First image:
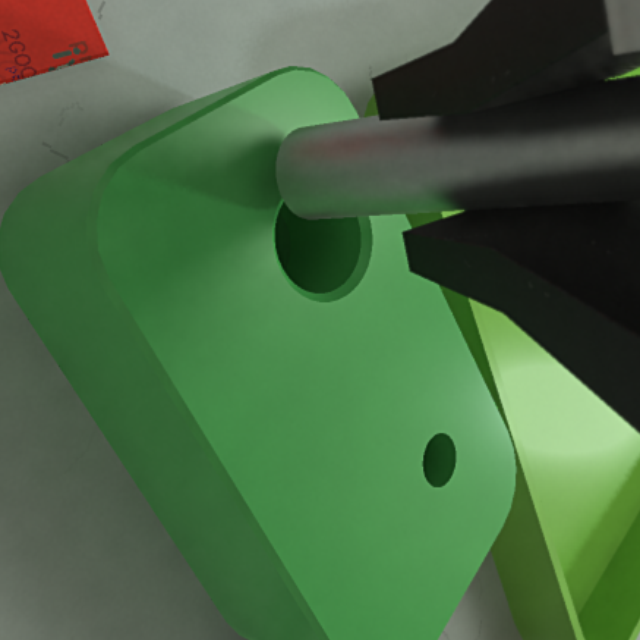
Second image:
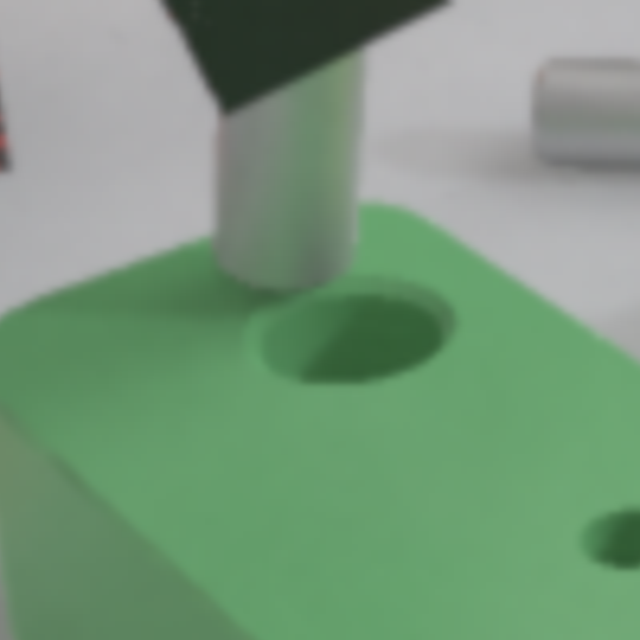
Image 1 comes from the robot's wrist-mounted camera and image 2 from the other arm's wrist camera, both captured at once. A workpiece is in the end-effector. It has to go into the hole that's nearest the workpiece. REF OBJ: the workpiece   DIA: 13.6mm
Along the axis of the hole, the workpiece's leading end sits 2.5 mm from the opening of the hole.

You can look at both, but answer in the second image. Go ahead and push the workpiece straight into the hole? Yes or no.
No. Swing the workpiece's tail end 8° left and 3° away from the camera, pivoting on its tip. Move the workpiece 5.5 mm right and 9.5 mm towards the camera. Then guide it straight in.
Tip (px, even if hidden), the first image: x=302, y=173
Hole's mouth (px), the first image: x=325, y=236
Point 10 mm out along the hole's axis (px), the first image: x=370, y=231
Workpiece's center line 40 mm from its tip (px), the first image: x=552, y=146
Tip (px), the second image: x=283, y=263
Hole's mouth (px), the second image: x=350, y=328
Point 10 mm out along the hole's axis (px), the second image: x=339, y=235
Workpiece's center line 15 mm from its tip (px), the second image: x=290, y=125
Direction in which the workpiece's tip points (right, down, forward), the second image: [-0.09, 0.84, 0.53]
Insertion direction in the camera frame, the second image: [0.05, 0.86, 0.51]
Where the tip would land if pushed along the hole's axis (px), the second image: x=286, y=286
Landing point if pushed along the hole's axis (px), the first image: x=291, y=175

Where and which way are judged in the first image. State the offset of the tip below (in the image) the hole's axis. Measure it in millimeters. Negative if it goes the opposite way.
-9.9

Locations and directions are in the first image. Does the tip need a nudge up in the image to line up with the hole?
No
